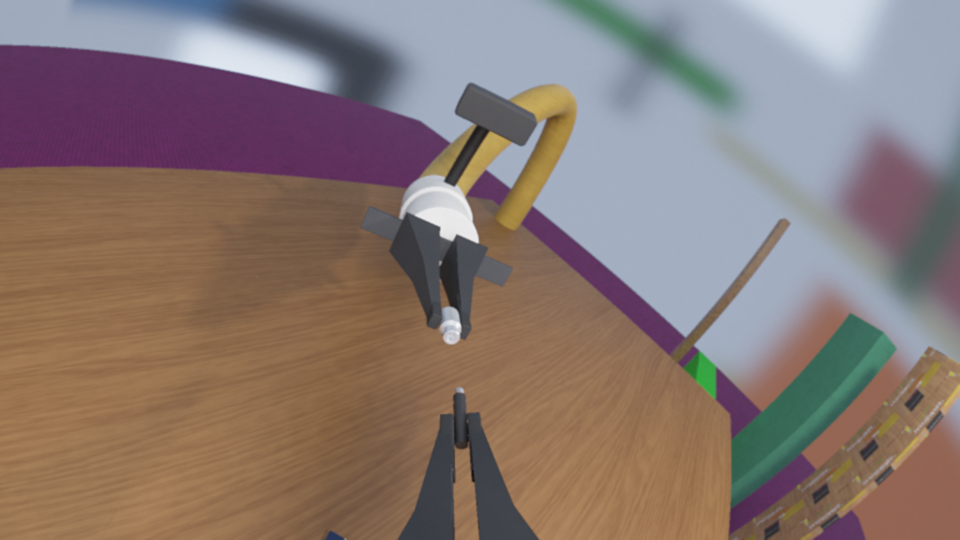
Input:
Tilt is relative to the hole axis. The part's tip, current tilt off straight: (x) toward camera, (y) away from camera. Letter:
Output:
x

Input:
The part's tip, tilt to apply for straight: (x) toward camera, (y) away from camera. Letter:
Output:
y

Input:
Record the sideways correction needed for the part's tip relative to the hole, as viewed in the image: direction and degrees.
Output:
Left, 4°

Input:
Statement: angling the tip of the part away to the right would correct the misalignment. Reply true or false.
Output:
false

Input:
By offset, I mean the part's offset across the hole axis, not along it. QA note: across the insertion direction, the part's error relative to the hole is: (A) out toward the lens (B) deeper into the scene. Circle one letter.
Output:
B

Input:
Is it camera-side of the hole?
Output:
No.
